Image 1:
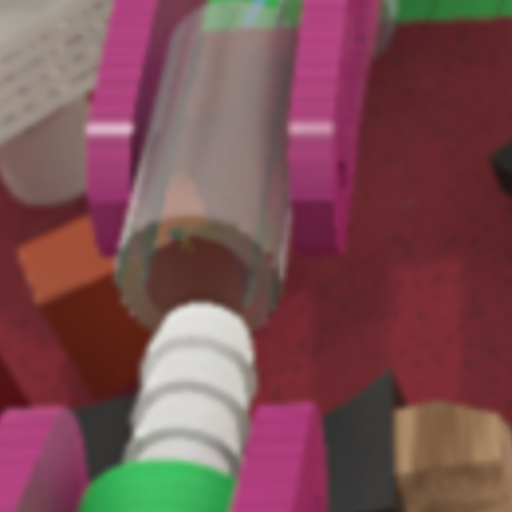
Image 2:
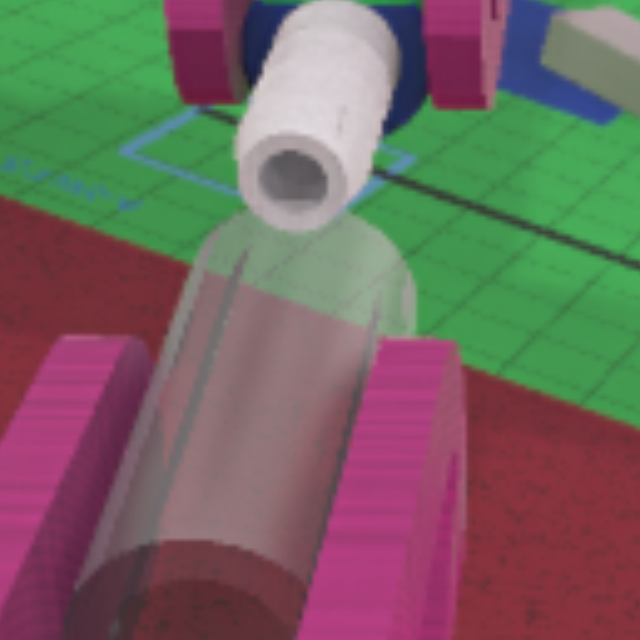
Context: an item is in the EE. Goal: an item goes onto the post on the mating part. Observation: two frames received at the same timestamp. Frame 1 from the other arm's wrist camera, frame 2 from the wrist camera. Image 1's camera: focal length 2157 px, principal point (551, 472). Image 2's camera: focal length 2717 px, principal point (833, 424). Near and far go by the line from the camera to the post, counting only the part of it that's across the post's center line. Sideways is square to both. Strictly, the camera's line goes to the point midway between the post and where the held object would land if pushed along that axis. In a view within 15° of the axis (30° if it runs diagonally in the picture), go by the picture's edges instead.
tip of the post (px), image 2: (293, 182)
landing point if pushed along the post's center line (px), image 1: (183, 365)
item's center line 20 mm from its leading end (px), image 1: (220, 166)
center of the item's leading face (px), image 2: (304, 299)
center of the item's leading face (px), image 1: (198, 282)
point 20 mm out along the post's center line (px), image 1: (227, 206)
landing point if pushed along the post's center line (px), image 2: (328, 222)
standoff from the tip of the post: 12 mm

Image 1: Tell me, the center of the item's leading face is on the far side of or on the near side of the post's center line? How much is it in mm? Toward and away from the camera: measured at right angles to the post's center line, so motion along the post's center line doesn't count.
4 mm to the far side

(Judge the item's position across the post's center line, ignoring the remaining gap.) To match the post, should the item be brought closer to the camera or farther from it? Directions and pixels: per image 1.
Closer
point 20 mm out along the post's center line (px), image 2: (248, 311)
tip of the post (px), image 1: (205, 338)
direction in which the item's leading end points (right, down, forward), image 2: [-0.02, -0.53, 0.85]

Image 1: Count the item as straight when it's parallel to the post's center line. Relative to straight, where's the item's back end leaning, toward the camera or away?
It's leaning away from the camera.
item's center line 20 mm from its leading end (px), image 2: (259, 458)
